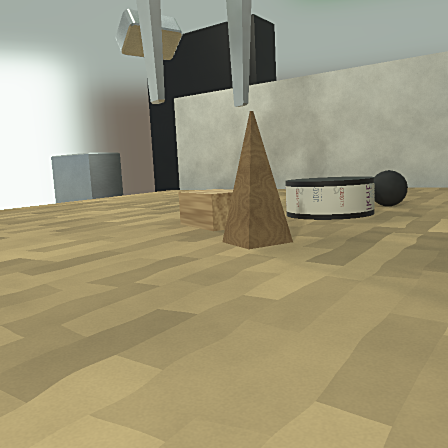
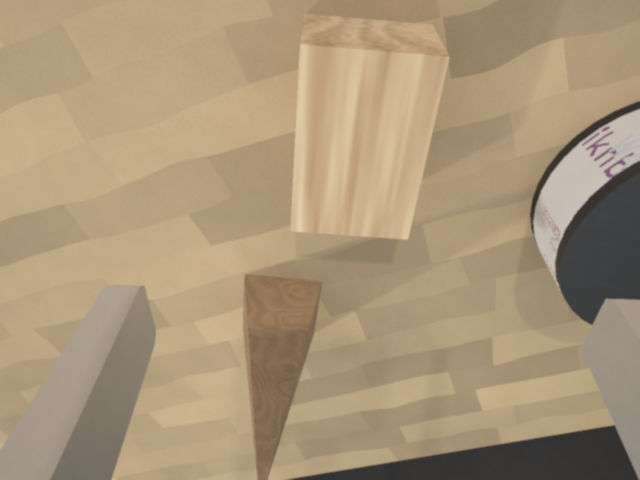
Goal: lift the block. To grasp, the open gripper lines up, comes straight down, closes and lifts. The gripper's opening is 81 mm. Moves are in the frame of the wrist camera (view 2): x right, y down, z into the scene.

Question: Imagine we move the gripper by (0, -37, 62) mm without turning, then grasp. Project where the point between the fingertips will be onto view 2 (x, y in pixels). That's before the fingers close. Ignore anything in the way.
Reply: (351, 162)

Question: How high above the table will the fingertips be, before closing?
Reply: 37 mm

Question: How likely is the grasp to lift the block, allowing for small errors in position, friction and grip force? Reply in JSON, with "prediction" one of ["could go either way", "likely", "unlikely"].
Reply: {"prediction": "unlikely"}

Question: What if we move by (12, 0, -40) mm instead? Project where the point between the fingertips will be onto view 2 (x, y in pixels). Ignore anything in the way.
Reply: (526, 371)

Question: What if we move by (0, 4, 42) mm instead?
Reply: (356, 307)

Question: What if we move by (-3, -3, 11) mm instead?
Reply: (351, 292)

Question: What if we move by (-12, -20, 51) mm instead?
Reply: (311, 217)
